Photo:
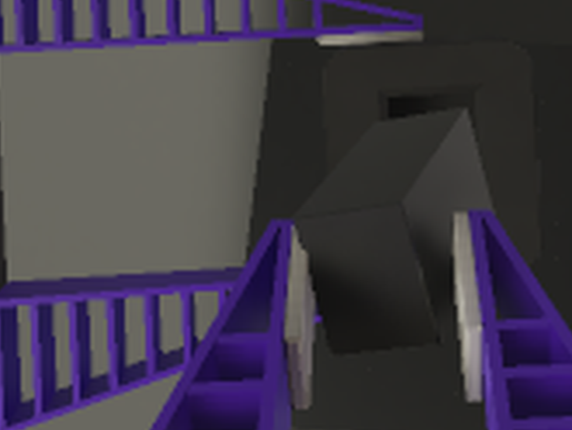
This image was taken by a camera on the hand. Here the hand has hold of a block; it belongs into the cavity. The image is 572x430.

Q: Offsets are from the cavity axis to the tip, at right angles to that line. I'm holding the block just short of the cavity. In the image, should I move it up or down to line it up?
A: down
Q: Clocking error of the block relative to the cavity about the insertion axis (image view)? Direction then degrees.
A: CCW 10.4 deg
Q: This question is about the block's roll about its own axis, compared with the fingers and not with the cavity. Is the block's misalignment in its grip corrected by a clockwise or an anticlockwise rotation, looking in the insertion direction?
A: Clockwise
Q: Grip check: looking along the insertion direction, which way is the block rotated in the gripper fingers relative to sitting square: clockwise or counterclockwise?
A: Counterclockwise
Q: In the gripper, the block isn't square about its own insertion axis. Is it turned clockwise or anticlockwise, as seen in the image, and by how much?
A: anticlockwise, 12.2°
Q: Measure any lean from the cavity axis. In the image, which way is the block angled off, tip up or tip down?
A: Tip up
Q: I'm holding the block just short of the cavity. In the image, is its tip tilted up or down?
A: Up
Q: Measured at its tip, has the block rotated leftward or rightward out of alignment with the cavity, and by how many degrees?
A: Rightward, 15.6°
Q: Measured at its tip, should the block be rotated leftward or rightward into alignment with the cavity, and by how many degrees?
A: Leftward, 15.6°
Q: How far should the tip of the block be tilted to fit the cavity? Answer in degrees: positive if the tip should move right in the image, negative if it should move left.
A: -15.6°
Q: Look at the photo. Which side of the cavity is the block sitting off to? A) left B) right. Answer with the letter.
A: A
